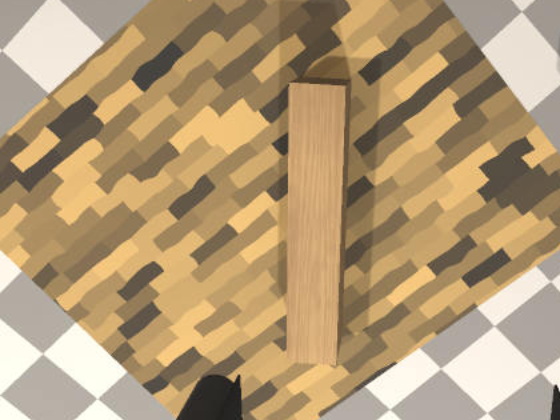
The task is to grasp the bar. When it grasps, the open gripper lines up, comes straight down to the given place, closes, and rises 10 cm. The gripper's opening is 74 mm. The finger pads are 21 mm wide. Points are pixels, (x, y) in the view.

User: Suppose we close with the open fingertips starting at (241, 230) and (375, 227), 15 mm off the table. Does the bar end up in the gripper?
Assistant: Yes.
